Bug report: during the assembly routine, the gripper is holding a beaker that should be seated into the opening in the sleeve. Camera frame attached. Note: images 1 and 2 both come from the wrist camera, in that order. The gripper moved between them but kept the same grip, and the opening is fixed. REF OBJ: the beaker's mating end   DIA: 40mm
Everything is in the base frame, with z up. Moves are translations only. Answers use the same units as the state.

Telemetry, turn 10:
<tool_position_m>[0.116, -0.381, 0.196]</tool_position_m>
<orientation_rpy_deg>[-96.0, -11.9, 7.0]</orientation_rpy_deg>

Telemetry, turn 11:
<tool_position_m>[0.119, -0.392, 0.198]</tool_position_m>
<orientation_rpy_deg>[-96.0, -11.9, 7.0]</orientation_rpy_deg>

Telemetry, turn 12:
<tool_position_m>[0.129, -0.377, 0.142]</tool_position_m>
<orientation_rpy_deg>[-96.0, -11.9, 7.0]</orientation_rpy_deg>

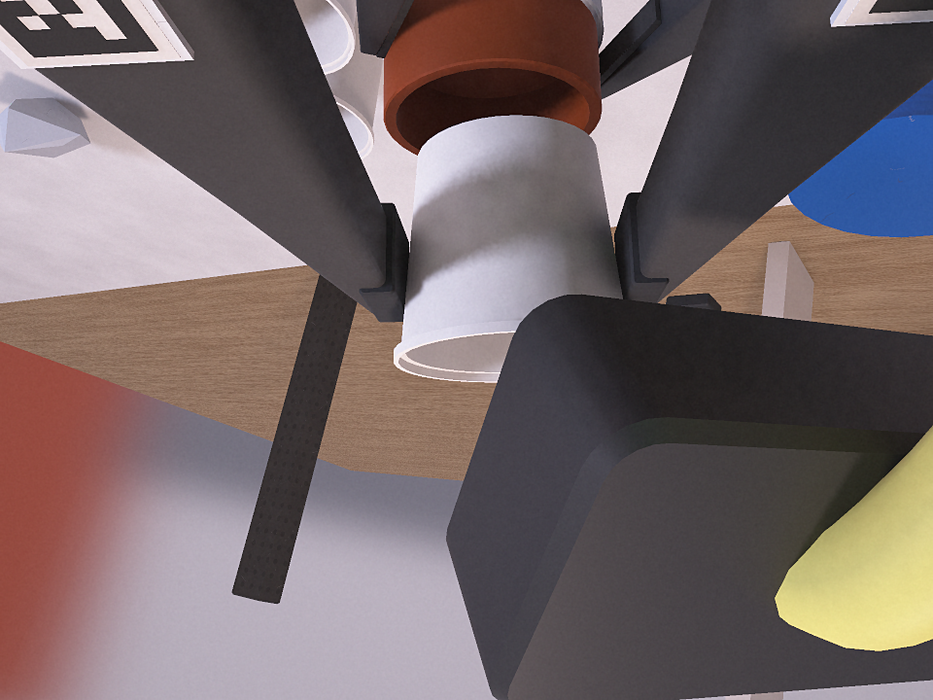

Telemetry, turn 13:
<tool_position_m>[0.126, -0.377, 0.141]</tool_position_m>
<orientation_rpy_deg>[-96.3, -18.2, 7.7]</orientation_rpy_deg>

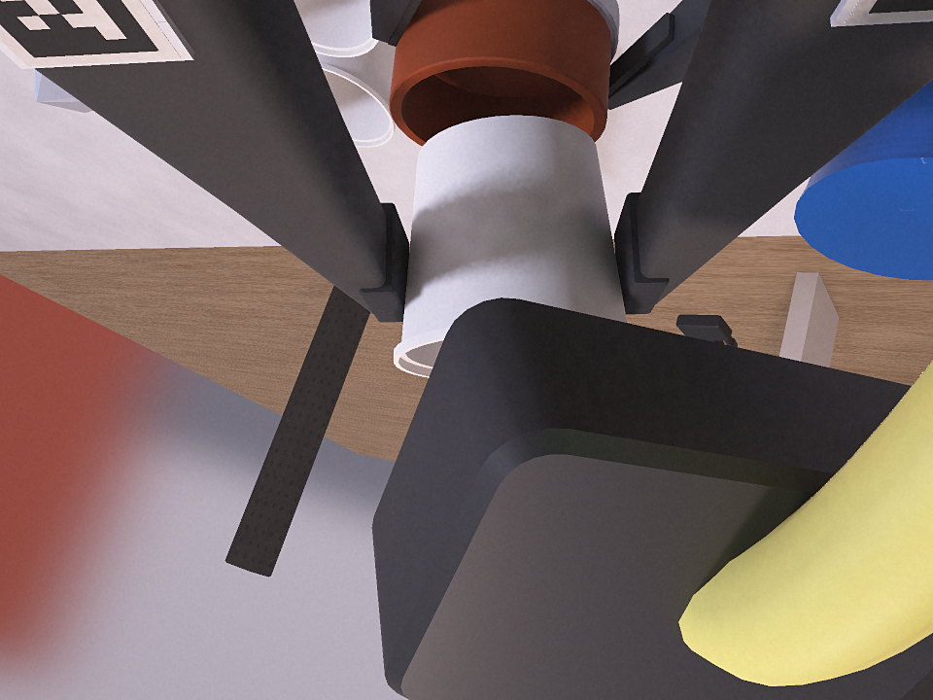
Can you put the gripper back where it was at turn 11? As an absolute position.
[0.119, -0.392, 0.198]
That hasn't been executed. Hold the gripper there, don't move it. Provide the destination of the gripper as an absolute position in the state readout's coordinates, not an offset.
[0.126, -0.377, 0.141]
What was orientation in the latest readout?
[-96.3, -18.2, 7.7]
